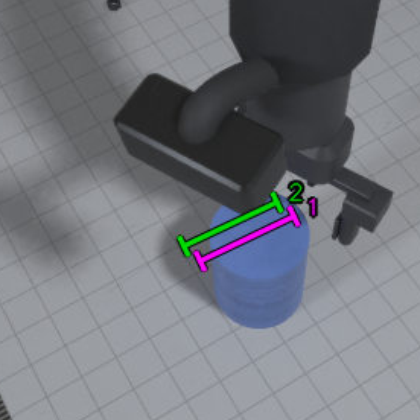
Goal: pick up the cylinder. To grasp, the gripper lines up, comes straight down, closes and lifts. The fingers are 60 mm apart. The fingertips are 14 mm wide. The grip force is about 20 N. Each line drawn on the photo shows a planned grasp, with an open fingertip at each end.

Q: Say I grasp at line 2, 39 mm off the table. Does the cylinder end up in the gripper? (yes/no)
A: no
